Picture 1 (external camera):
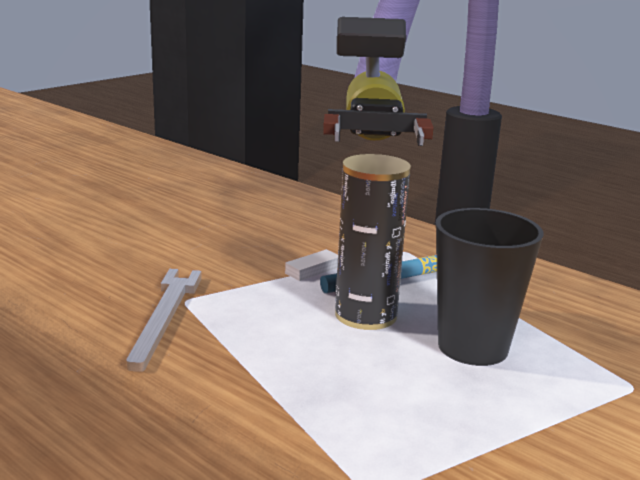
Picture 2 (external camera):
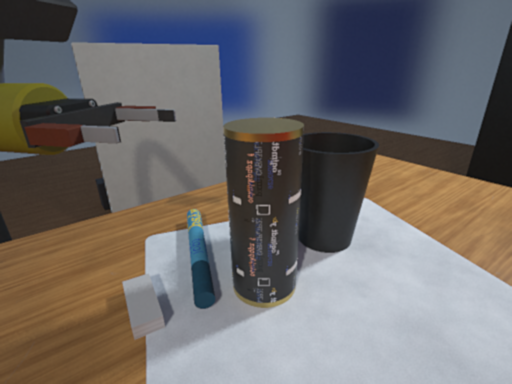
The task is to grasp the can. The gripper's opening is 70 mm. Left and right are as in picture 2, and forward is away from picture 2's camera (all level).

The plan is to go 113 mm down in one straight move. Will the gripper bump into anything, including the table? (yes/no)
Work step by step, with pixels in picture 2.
Path of the gripper's tip: (150, 124) to (170, 249)
Height above the table: 130 mm to 17 mm
After 101 mm, the body of the gripper hits the table at (87, 250).
Answer: yes
